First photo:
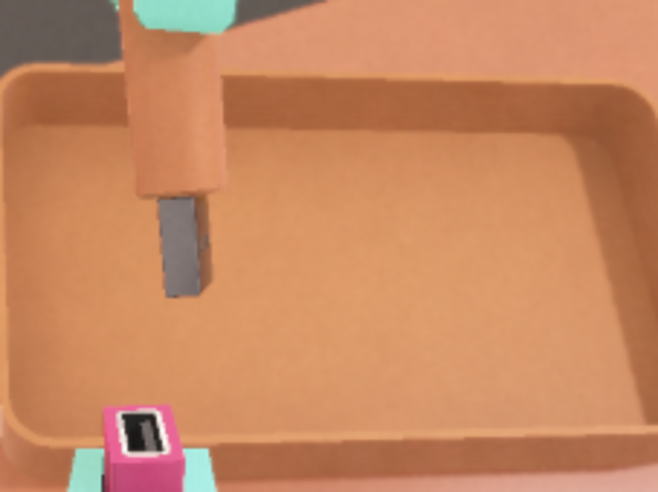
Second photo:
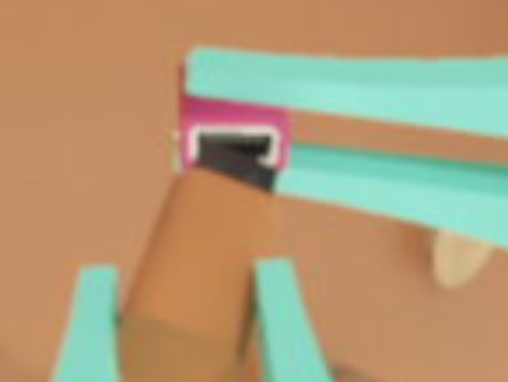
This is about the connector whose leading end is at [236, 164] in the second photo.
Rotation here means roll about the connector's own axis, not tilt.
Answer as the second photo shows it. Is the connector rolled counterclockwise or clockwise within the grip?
Clockwise
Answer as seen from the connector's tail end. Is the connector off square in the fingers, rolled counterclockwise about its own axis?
No
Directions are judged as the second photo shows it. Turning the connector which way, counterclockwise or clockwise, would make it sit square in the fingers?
Counterclockwise
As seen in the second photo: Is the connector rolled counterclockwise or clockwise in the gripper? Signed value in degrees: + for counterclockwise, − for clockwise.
-20
